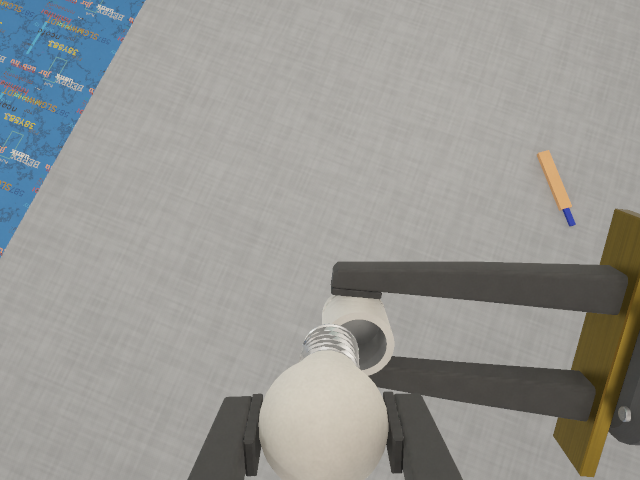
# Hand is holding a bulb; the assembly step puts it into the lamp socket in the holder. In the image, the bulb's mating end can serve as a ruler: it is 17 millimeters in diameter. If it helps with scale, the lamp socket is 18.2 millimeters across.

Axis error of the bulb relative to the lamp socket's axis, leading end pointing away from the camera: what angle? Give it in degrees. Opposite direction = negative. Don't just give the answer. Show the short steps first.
If it were straight, the bulb would be seen about 28° from end-on
It's seen about 28° from end-on
Its tail end leans 28 - 28 = 0°
Answer: 0
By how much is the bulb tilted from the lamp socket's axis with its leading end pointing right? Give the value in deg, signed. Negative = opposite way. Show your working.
Leading end at (330,348)
50 mm back along its center line: (319,468)
If it were straight, that would be at (336,469)
The difference has a component of 16.7 px left
At about 5.01 px/mm, that's 16.7 / 5.01 = 3.3 mm
Its tail end leans asin(3.3 / 50) = 4° that way, so its leading end points right
Answer: 4
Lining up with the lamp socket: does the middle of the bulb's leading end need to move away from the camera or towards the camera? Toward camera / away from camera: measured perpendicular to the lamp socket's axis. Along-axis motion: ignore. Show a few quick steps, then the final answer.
Leading end at (330,348), lamp socket at (358,345)
Gap along the axis ≈ 11.1 mm
Pushed straight in, it lands at (329,331)
Its miss has a component of 16.9 px towards the camera
Scale that way ≈ 2.84 px/mm
Offset = 16.9 / 2.84 = 6.0 mm
Answer: away
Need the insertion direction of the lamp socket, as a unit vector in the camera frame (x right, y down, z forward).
[-0.01, -0.29, 0.96]
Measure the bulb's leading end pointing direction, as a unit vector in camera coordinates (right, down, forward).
[0.06, -0.28, 0.96]
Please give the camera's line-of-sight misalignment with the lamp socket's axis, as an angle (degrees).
28
